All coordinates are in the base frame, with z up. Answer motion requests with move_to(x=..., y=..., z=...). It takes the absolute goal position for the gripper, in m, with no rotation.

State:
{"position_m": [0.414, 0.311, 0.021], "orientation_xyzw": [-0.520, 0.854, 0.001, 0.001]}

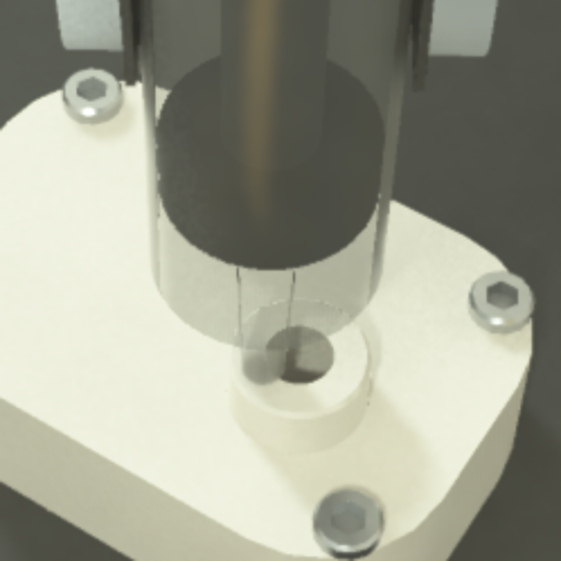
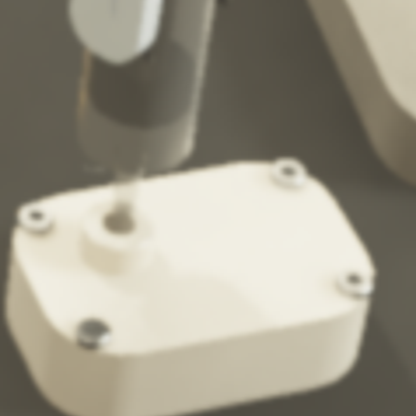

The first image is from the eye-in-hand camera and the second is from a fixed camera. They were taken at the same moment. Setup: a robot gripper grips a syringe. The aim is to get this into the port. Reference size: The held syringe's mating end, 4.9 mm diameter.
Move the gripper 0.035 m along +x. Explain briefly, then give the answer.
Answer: Now at [0.414, 0.311, 0.021]
Move by [0.035, 0.000, 0.000]
x: 0.414 + 0.035 = 0.449
y: 0.311 + 0.000 = 0.311
z: 0.021 + 0.000 = 0.021
Answer: move_to(x=0.449, y=0.311, z=0.021)
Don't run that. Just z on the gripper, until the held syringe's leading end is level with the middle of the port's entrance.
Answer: move_to(x=0.414, y=0.311, z=0.021)
